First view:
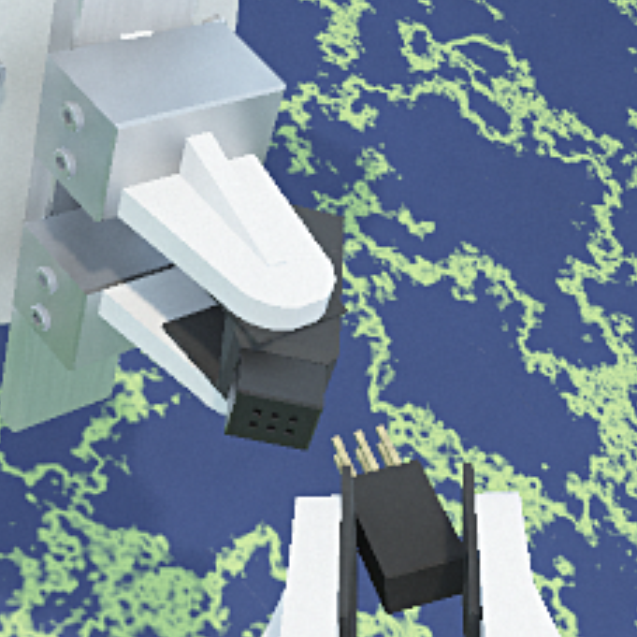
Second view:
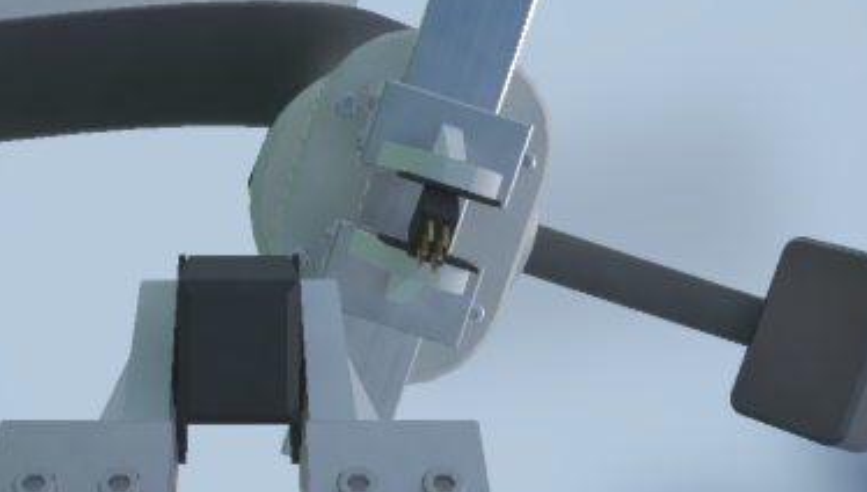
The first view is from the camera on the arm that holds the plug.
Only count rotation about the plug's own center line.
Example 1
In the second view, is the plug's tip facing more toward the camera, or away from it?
toward
